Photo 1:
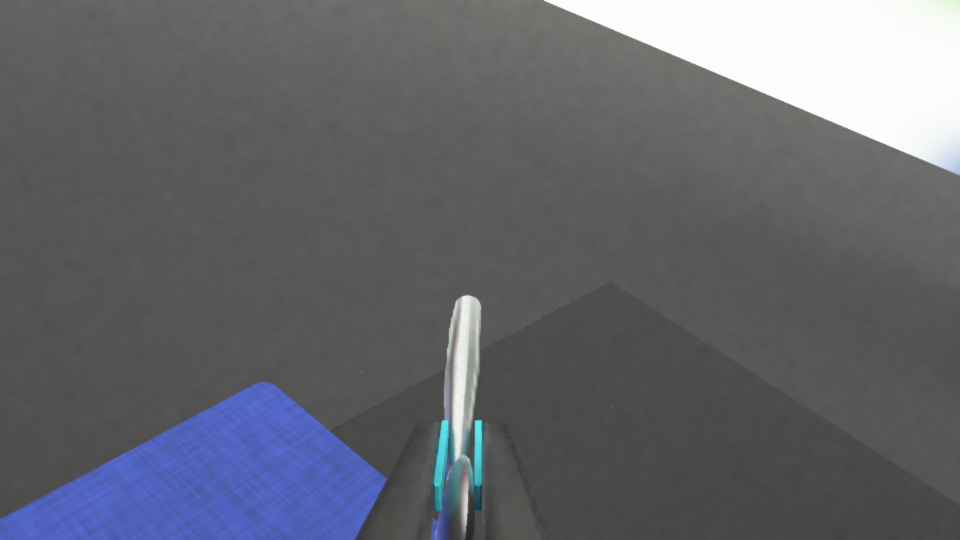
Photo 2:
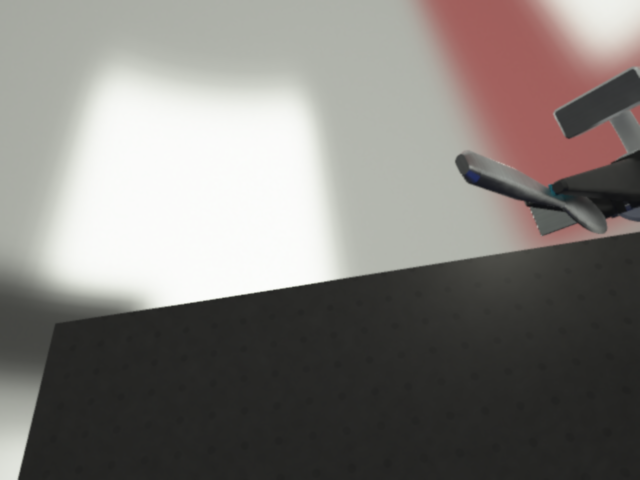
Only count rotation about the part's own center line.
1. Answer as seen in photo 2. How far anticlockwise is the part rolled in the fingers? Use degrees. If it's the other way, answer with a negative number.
12.8
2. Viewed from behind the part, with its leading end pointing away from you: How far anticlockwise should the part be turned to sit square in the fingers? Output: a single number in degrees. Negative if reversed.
12.8
